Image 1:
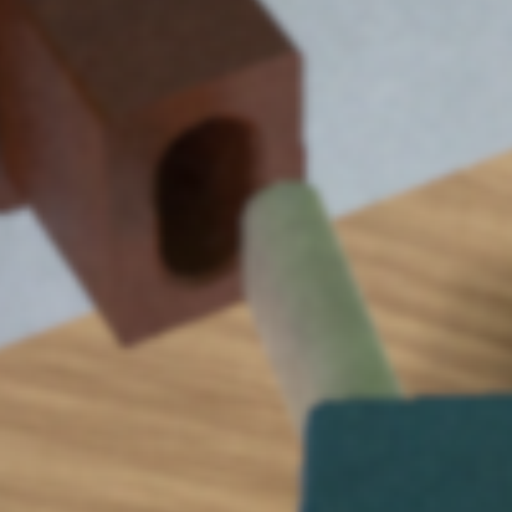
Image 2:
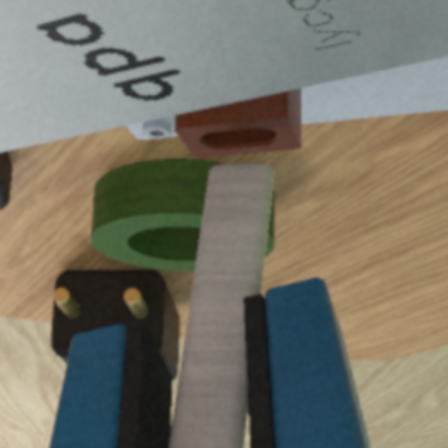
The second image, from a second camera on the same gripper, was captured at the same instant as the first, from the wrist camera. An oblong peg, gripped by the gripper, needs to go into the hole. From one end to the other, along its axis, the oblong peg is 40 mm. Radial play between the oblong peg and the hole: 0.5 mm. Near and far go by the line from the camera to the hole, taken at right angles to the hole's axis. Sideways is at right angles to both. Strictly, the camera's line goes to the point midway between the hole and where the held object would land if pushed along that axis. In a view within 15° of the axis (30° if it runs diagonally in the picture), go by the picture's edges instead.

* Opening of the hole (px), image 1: (209, 203)
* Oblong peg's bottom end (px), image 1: (279, 239)
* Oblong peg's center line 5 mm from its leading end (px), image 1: (316, 333)
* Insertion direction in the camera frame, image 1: [-0.51, -0.67, 0.54]
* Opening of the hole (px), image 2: (238, 139)
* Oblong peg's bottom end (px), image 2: (242, 168)
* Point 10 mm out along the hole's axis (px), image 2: (237, 219)
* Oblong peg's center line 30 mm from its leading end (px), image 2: (210, 412)
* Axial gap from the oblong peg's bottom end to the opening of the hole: 3.1 mm
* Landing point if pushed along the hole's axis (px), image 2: (242, 144)
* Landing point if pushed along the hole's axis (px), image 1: (242, 190)
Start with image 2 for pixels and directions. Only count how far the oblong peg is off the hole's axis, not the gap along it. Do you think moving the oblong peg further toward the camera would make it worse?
No
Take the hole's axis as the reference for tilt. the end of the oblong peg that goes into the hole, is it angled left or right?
right
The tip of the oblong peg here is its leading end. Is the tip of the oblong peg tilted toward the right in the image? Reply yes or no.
yes
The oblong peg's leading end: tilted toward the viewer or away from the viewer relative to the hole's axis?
Away
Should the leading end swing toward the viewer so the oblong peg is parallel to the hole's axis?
Yes
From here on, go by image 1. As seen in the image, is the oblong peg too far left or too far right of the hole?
Too far right
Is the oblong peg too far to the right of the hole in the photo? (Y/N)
Y
